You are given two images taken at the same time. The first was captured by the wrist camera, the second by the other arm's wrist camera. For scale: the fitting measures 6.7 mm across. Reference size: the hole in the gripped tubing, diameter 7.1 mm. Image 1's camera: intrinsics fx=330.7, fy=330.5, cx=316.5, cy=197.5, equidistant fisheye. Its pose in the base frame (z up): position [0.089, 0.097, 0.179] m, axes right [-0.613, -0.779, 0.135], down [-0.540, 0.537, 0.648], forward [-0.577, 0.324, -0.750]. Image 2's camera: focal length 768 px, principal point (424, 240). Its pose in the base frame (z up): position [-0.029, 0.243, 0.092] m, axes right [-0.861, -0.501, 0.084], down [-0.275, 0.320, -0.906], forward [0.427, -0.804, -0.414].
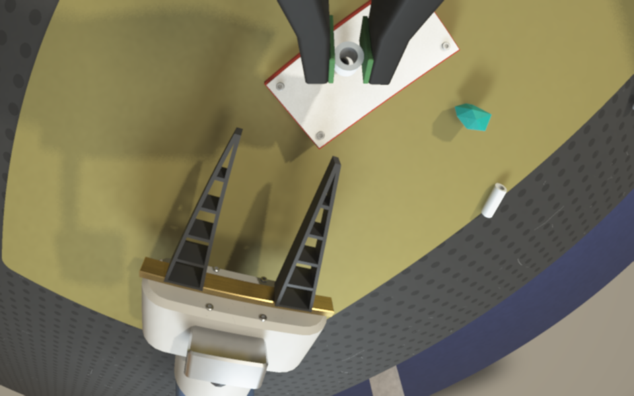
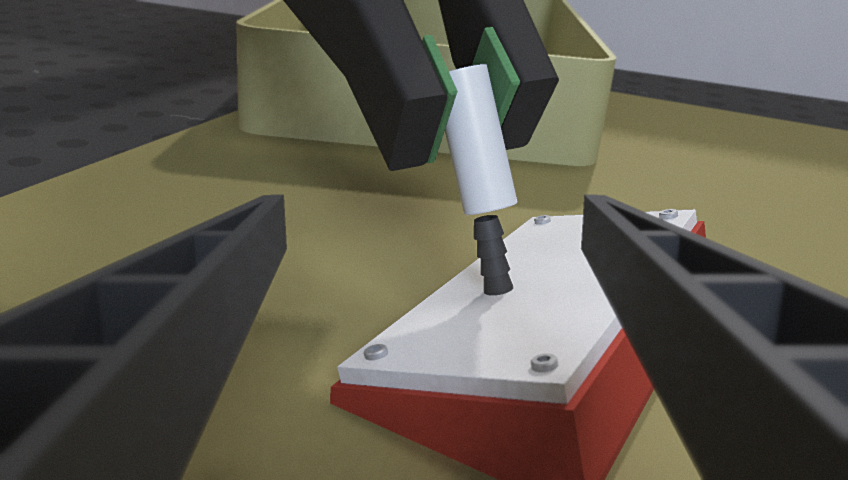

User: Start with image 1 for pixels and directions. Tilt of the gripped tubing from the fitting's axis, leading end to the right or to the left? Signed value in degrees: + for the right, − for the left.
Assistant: -1
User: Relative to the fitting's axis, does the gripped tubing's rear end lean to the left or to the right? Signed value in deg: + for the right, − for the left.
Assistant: 1
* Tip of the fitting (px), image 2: (485, 218)
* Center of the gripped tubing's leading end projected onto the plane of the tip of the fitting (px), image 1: (345, 64)
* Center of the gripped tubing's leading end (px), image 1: (345, 64)
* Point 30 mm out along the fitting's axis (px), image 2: (460, 78)
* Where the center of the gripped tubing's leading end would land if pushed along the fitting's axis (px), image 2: (492, 216)
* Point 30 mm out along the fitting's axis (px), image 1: (343, 67)
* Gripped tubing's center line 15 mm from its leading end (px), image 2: (475, 140)
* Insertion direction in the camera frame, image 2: [0.19, 0.95, 0.26]
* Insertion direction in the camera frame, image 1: [0.07, -0.44, 0.89]
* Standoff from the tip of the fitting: 1.7 mm
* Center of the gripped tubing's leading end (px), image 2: (490, 209)
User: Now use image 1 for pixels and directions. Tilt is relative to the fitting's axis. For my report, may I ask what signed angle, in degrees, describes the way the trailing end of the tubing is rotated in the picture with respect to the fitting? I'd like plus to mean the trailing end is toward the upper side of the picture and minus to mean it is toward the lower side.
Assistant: +9°
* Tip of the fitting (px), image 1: (342, 63)
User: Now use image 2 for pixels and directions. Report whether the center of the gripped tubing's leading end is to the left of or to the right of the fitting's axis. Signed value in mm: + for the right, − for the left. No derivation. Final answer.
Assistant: 1.4
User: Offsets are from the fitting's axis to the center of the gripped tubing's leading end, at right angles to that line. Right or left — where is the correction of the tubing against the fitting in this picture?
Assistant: Left
